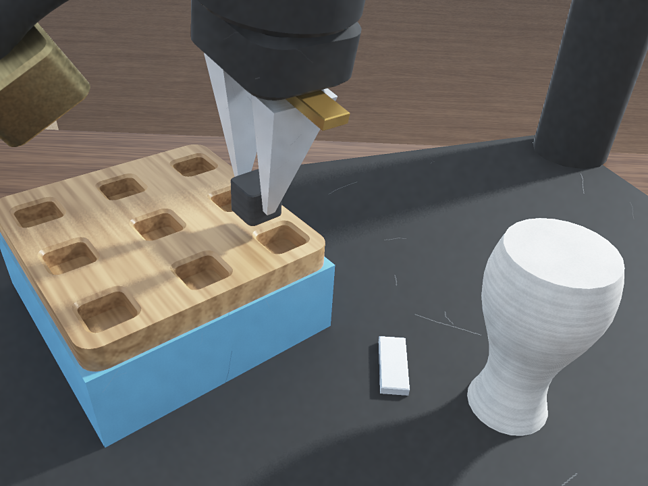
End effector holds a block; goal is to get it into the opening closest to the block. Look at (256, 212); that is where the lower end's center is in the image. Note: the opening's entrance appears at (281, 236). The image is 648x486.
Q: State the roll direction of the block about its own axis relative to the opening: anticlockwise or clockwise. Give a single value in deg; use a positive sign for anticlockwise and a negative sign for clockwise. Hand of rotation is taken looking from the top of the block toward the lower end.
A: 0
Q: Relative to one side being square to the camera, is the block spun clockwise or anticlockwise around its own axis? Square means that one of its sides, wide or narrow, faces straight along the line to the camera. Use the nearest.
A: Anticlockwise
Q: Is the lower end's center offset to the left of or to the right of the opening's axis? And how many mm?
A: 13.8 mm left
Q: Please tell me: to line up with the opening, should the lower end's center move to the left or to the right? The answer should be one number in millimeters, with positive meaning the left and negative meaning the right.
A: -13.8
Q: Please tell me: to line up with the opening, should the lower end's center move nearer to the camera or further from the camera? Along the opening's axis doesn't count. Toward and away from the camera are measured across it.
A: Nearer
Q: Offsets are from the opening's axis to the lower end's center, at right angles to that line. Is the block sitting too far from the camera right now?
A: Yes
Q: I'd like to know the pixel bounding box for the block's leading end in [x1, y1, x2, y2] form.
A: [230, 197, 282, 227]
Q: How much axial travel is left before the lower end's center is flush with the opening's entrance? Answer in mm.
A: 11.9 mm
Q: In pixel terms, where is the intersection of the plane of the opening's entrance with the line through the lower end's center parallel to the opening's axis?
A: (256, 229)
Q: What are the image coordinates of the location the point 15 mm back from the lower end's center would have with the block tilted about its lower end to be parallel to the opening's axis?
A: (255, 189)
